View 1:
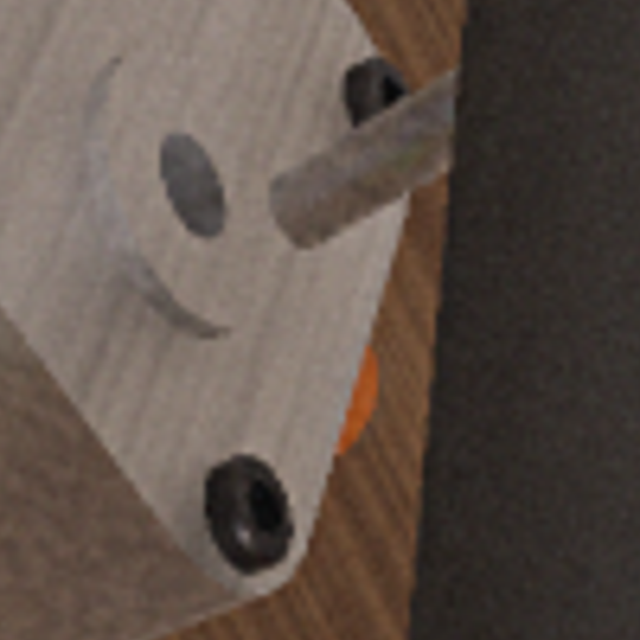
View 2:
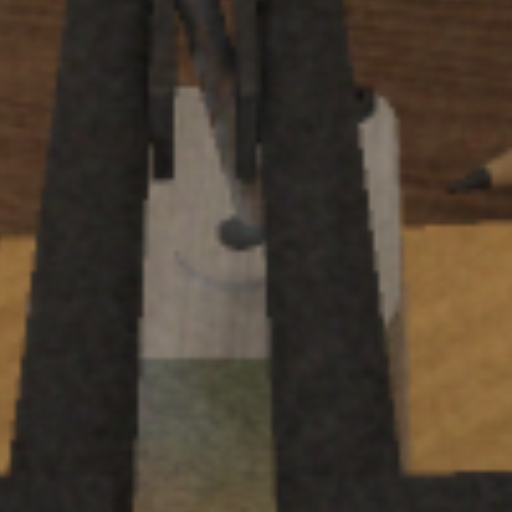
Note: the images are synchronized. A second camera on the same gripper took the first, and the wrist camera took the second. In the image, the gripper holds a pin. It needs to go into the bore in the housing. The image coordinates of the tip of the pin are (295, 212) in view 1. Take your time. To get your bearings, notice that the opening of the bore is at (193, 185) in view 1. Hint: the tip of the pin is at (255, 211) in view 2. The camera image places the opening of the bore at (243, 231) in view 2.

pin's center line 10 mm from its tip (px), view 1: (435, 129)
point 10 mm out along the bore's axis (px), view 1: (339, 119)
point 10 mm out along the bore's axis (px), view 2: (235, 166)
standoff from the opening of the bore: 6.6 mm
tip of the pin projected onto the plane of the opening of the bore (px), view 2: (260, 253)
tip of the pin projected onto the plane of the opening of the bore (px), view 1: (198, 255)
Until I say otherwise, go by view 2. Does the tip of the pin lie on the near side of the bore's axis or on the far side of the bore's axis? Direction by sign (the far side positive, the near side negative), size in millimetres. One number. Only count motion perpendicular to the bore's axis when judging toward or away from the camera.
-4.0
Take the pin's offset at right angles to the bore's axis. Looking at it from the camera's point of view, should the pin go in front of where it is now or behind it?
behind
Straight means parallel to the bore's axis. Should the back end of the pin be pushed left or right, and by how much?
Right, 6.5°
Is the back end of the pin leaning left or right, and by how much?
Left, 6.5°
